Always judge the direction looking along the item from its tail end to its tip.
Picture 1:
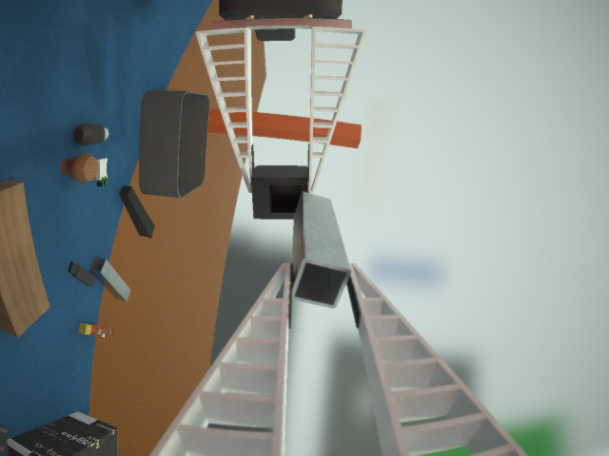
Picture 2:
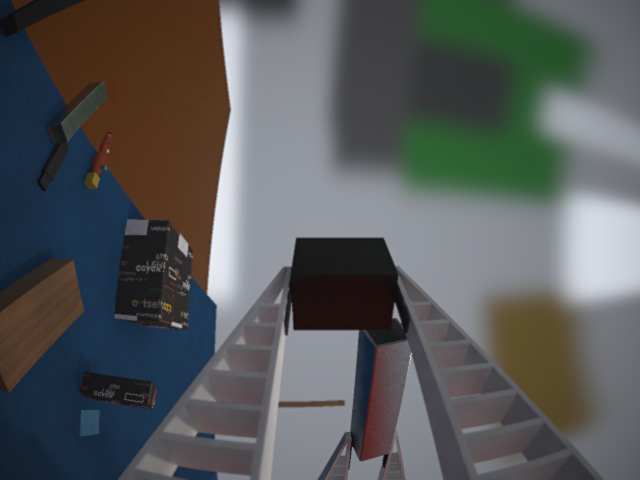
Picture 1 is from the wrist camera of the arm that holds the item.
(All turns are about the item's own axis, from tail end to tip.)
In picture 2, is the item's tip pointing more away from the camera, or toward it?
Toward
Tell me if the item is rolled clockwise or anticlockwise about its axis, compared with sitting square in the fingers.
Clockwise
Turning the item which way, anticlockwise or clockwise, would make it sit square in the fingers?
Anticlockwise
